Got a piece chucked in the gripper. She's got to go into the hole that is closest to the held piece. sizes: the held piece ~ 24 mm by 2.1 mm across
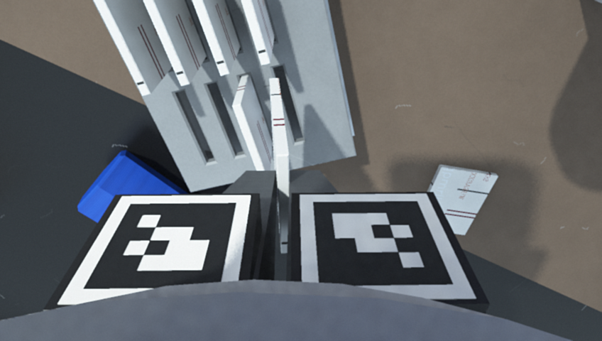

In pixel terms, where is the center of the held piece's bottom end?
(276, 123)
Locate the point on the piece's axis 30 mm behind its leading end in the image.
(283, 202)
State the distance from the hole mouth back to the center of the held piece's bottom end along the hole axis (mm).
19 mm
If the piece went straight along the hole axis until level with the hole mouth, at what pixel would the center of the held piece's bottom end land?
(278, 94)
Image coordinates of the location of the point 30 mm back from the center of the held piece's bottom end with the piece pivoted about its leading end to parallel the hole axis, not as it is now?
(270, 196)
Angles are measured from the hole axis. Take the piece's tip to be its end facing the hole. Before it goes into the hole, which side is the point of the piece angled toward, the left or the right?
It's angled toward the left.
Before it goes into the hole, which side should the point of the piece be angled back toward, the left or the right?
It should be angled back toward the right.
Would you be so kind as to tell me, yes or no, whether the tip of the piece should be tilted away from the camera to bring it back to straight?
Yes
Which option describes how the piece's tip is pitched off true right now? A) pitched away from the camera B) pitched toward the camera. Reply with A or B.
B
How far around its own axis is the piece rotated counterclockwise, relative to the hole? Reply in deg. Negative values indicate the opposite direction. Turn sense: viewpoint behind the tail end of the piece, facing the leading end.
-14
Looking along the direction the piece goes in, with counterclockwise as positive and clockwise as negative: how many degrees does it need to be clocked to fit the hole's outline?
14°
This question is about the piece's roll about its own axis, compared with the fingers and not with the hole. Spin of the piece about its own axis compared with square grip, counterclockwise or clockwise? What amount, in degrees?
0 degrees
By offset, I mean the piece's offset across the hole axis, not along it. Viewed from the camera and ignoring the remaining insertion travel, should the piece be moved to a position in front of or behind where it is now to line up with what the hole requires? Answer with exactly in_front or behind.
behind
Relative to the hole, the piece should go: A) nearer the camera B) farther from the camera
B
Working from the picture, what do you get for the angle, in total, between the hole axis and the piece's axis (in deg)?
5 degrees
